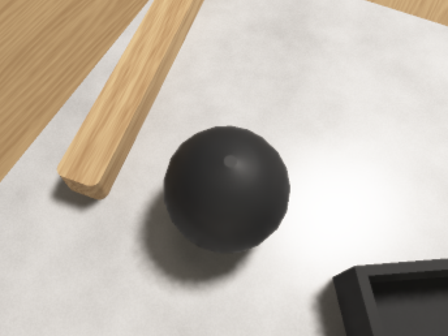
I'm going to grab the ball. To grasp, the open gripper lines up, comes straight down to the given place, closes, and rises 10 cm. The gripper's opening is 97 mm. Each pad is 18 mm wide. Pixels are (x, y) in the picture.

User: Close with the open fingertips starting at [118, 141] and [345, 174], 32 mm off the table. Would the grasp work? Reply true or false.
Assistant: true
